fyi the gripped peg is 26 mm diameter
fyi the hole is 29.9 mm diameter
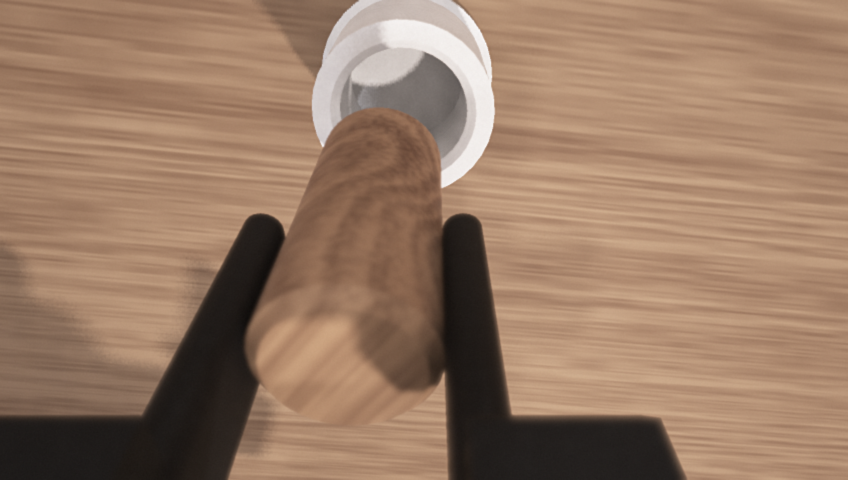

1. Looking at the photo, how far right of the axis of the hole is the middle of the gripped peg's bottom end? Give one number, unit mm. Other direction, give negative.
-3.3

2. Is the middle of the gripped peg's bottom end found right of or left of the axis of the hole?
Left

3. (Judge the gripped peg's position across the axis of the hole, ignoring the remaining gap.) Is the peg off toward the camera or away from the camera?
away from the camera
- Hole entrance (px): [403, 116]
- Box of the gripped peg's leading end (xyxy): [333, 113, 431, 202]
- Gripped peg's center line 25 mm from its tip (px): [371, 221]
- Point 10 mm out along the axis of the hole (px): [401, 133]
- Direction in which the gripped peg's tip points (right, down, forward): [0.01, -0.58, 0.82]
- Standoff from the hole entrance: 10.2 mm
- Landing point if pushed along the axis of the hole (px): [385, 141]
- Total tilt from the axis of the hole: 1°
